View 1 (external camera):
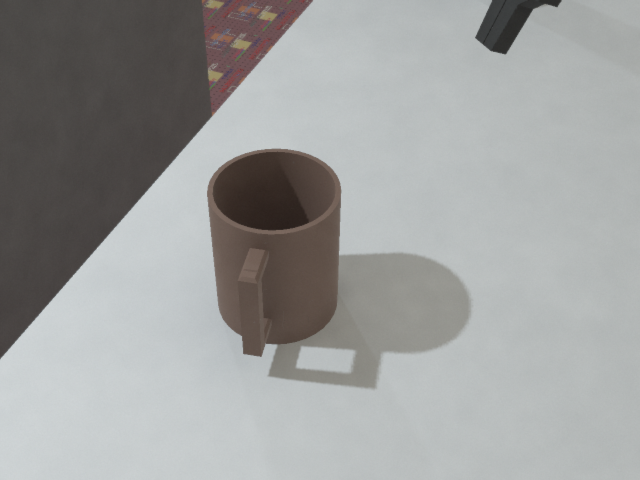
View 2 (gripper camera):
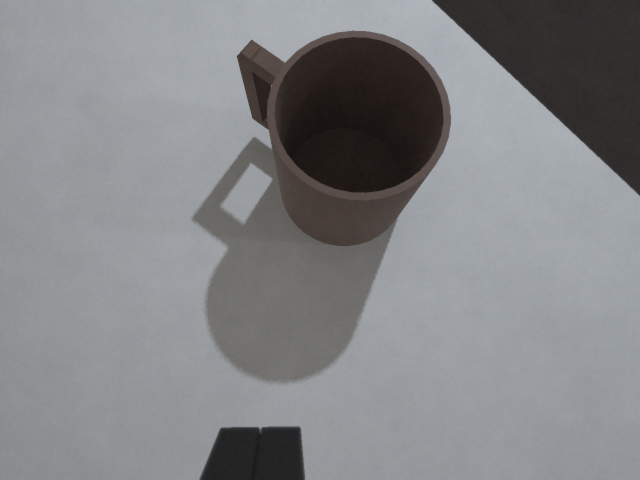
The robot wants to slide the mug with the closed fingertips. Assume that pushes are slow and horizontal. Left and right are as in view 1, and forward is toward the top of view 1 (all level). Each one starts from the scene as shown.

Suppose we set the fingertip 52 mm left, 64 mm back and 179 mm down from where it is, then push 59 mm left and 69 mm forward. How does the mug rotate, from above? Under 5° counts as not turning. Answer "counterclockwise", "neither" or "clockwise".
counterclockwise

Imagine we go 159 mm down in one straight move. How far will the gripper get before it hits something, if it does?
All the way

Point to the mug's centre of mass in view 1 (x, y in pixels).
(274, 261)
